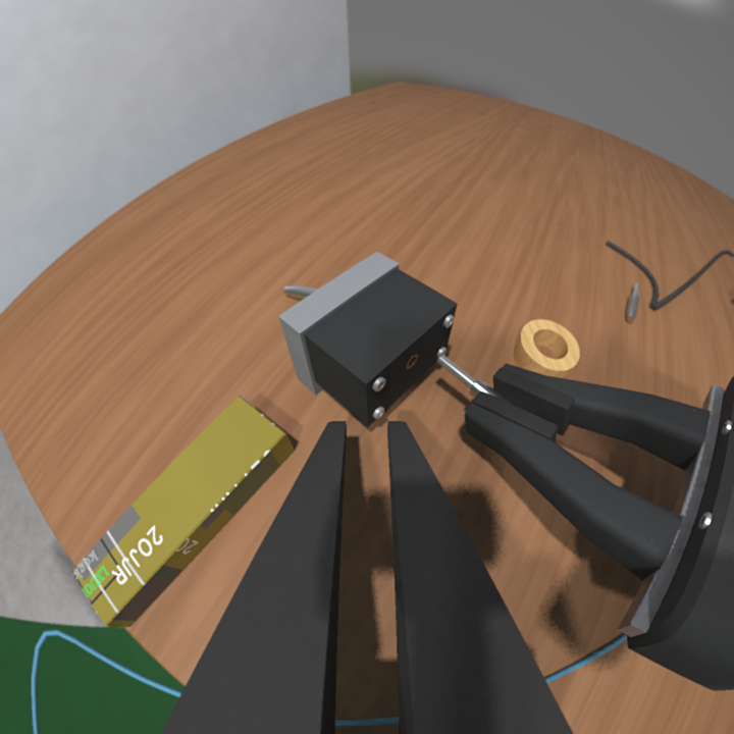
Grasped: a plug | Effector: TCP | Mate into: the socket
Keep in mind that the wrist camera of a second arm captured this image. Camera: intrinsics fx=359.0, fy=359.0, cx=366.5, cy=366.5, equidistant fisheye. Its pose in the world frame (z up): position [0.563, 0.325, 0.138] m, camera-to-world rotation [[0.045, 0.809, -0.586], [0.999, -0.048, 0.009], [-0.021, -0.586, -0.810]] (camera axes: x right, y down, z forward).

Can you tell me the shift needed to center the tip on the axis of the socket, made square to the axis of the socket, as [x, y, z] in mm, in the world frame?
[7.4, -7.8, 3.2]
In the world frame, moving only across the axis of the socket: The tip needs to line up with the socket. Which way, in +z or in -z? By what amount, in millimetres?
+z, 3.2 mm
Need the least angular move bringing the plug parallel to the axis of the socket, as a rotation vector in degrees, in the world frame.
[3, -3, 1]
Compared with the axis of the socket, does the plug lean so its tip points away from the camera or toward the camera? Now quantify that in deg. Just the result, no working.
toward, 3°
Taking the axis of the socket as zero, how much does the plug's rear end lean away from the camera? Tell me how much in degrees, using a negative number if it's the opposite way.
3
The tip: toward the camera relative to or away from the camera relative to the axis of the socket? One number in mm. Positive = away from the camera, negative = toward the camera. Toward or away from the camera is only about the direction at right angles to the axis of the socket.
8.6
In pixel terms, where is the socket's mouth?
(412, 361)
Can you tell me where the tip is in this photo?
(439, 357)
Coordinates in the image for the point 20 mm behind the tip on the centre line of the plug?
(478, 389)
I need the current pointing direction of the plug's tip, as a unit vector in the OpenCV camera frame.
[-0.71, -0.60, 0.36]
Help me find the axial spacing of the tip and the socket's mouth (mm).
5.3 mm
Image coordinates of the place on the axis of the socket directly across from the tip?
(422, 369)
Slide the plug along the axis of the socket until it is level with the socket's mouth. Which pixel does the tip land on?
(428, 350)
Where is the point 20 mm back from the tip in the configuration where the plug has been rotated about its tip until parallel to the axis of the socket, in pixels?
(479, 386)
